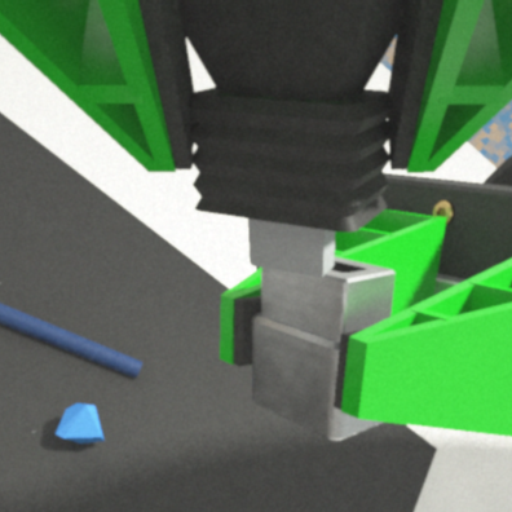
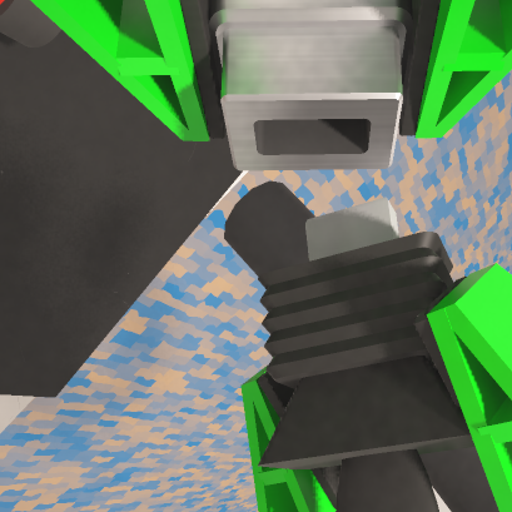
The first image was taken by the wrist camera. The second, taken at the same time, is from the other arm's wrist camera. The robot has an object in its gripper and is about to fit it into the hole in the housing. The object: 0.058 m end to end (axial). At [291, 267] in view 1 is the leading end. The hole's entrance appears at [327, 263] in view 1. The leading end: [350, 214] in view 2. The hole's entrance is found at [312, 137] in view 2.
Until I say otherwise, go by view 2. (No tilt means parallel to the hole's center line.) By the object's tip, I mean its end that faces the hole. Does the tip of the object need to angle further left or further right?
Further right
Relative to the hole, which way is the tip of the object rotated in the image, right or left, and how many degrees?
Left, 5 degrees
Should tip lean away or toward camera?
away
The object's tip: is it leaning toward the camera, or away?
toward
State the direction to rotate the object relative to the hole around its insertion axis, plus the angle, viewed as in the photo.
clockwise, 22°
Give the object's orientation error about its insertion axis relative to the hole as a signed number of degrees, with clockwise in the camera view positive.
-22°
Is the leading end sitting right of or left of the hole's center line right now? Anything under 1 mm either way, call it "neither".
Right
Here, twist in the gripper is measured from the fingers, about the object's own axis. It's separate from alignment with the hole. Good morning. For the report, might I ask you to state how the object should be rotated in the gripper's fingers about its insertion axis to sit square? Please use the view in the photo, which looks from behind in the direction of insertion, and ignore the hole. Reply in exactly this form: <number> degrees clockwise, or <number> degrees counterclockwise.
26 degrees counterclockwise
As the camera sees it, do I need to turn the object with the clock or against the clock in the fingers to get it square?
against
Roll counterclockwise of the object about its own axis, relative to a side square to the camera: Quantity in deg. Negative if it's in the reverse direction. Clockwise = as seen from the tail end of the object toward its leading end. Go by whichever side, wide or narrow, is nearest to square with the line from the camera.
15
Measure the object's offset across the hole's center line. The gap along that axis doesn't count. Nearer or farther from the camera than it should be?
farther
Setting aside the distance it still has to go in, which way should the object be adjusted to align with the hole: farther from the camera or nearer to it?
Nearer
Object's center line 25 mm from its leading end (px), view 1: [290, 42]
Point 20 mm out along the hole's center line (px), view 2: [314, 308]
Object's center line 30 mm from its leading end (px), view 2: [378, 455]
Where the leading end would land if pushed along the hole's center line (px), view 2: [349, 203]
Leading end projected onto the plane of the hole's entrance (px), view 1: [291, 279]
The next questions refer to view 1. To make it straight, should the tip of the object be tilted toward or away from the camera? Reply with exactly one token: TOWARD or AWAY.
TOWARD
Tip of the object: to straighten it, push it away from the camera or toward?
Toward
